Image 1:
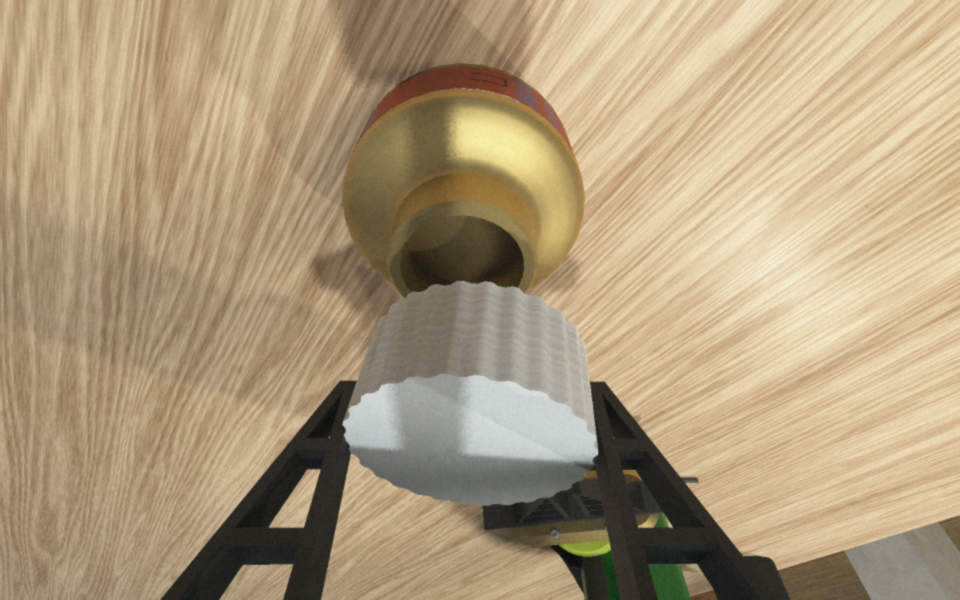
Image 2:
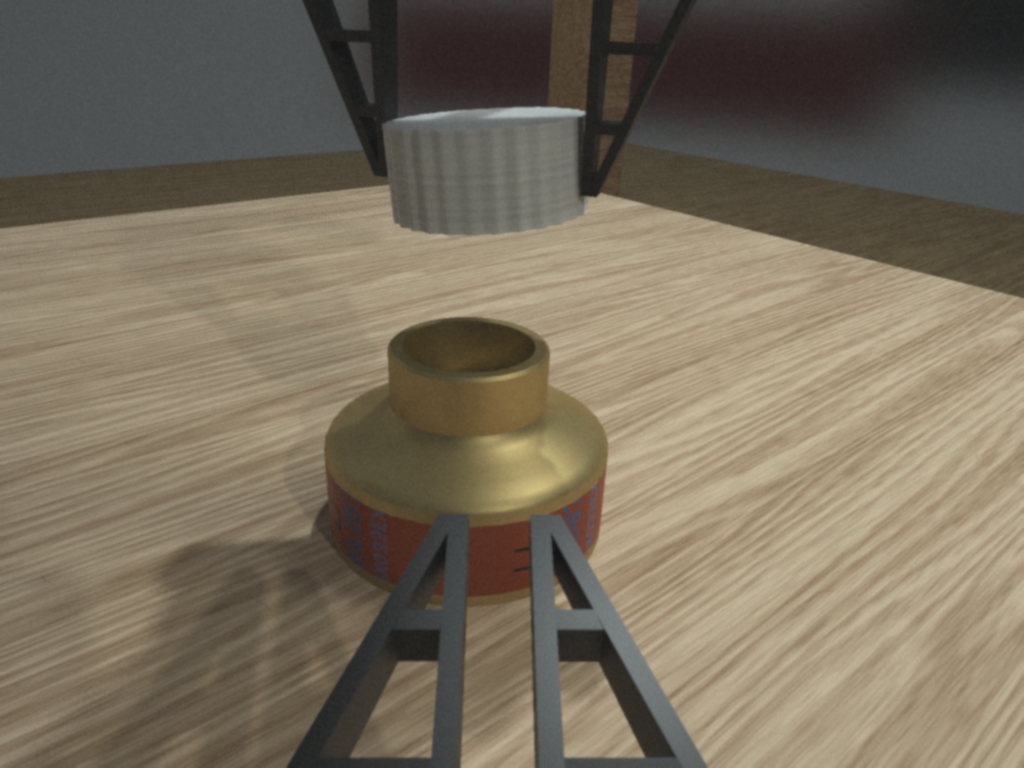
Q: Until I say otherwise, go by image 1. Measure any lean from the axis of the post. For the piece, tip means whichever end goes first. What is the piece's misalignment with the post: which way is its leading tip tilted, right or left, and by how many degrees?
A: Right, 5 degrees
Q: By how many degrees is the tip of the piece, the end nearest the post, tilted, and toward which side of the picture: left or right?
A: 5° to the right
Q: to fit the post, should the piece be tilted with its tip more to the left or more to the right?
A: left
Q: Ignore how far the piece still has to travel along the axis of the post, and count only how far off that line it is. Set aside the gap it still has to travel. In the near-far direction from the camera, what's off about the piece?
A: It's too near the camera.
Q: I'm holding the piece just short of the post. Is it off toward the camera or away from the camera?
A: It's off toward the camera.
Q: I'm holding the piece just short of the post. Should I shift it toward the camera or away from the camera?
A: I should shift it away from the camera.
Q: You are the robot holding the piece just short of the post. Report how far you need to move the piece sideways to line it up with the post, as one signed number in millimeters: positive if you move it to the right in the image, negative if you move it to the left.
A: -5.3 mm
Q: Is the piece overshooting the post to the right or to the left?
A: right
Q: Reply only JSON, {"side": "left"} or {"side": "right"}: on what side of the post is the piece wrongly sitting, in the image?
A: {"side": "right"}
